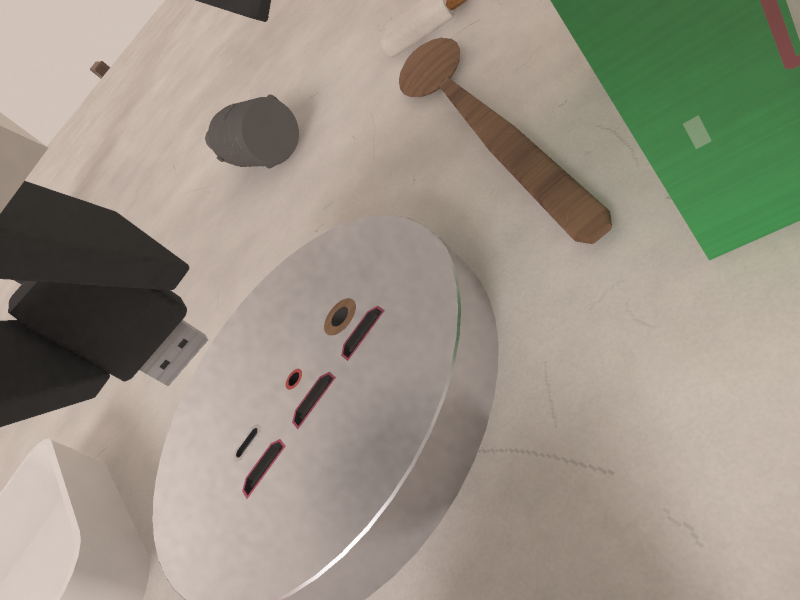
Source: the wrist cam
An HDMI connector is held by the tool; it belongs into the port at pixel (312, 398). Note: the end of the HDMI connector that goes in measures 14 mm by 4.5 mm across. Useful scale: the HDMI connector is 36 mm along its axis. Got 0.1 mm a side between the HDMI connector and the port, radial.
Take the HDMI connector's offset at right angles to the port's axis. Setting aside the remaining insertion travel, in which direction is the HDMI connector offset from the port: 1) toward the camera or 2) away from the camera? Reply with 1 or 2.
2

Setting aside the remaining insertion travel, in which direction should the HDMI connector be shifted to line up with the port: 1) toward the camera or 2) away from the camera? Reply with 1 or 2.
1

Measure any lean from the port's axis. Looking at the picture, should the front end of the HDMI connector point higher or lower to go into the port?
higher

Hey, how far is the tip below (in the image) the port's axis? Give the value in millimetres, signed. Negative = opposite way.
6.8

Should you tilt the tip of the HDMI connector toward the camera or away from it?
toward

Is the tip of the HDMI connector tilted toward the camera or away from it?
away

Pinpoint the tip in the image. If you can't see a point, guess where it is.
(187, 359)

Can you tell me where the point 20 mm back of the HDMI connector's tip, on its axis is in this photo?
(112, 313)

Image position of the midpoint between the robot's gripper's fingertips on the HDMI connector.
(106, 304)

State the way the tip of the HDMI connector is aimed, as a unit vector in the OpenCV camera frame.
[0.60, 0.54, 0.59]

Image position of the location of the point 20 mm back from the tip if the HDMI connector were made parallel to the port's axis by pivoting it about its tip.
(109, 315)

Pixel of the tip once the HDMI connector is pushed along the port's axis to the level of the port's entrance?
(277, 410)

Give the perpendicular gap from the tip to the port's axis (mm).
12.8 mm
